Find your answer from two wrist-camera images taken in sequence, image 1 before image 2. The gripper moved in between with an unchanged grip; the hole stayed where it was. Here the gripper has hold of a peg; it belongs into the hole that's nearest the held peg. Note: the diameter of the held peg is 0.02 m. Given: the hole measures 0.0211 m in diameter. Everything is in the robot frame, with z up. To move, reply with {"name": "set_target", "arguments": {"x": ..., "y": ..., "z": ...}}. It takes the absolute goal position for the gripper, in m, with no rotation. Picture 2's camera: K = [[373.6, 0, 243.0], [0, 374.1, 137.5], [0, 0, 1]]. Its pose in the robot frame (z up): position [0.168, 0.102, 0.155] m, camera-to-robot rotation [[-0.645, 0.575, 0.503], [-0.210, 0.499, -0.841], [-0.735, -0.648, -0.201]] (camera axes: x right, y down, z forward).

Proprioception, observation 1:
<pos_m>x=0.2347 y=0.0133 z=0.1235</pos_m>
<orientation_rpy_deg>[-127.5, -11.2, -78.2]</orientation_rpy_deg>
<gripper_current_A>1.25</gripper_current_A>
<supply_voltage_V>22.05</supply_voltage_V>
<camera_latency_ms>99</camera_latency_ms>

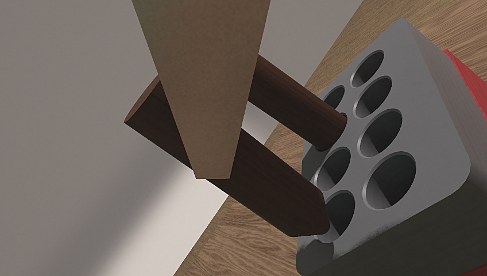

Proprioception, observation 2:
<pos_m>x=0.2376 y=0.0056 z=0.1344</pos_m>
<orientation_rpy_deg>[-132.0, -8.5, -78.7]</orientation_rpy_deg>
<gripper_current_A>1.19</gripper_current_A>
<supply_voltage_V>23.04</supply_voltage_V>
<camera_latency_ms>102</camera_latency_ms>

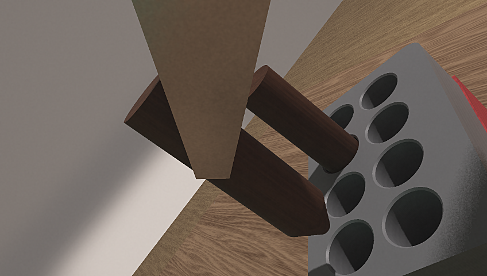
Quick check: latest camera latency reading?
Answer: 102 ms
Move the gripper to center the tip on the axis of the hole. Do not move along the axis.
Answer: {"name": "set_target", "arguments": {"x": 0.2370, "y": 0.0074, "z": 0.1341}}
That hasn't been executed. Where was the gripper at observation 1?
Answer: x=0.2347 y=0.0133 z=0.1235
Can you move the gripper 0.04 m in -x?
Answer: {"name": "set_target", "arguments": {"x": 0.1976, "y": 0.0056, "z": 0.1344}}
